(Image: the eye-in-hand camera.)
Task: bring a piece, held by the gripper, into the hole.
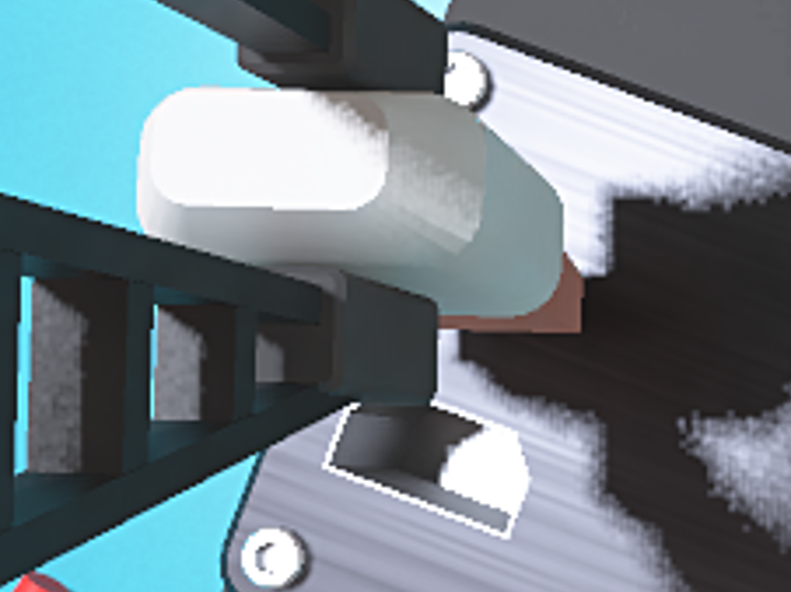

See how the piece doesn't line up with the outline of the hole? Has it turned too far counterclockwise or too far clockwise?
counterclockwise

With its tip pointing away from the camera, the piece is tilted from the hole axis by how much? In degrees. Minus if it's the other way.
1

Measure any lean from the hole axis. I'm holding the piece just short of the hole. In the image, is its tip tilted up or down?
Down

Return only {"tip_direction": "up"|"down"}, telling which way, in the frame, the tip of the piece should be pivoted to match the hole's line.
{"tip_direction": "up"}

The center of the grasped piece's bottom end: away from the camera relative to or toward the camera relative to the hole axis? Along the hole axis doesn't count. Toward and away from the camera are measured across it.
toward

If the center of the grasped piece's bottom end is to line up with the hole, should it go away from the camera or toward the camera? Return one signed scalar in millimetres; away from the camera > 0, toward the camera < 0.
4.4
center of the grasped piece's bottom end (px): (482, 282)
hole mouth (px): (433, 455)
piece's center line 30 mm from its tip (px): (334, 189)
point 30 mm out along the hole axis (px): (269, 441)
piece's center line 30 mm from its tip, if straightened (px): (318, 223)
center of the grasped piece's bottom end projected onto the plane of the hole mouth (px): (520, 296)
